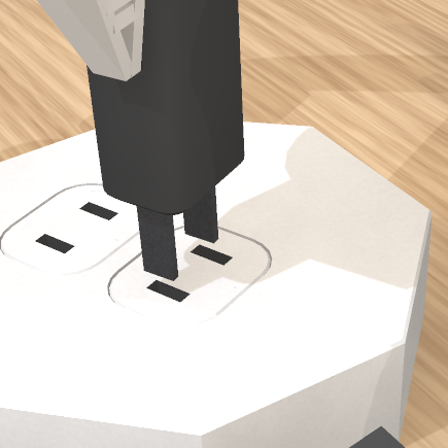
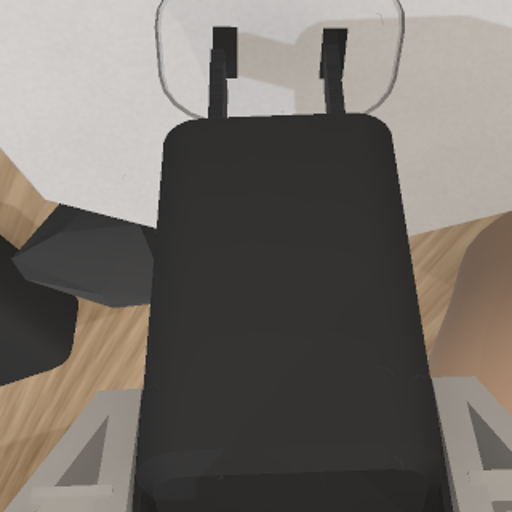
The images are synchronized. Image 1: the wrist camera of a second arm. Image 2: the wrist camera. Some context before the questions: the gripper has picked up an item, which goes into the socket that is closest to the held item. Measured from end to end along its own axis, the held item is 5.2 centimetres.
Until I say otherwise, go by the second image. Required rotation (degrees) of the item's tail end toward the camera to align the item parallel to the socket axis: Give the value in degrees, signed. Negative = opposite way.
0.0

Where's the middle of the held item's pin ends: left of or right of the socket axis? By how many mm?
Left, 0.6 mm

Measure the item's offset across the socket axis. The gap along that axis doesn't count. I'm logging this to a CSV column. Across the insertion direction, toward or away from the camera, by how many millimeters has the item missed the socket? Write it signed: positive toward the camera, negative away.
1.1

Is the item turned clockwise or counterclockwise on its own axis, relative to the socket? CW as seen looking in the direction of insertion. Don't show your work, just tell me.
Counterclockwise

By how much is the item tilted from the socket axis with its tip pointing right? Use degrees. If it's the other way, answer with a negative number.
0.0
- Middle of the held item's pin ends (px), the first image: [181, 256]
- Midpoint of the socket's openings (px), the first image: [190, 272]
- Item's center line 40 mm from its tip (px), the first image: [163, 44]
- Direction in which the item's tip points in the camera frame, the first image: [0.08, 0.74, 0.67]
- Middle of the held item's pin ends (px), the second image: [274, 66]
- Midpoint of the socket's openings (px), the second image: [279, 53]
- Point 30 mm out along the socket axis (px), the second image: [288, 253]
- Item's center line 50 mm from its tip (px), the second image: [290, 485]
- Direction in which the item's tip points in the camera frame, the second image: [-0.03, -0.74, 0.67]
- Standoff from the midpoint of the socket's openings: 3.5 mm
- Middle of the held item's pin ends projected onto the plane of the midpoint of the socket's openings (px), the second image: [274, 46]
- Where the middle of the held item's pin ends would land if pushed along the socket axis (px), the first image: [183, 272]
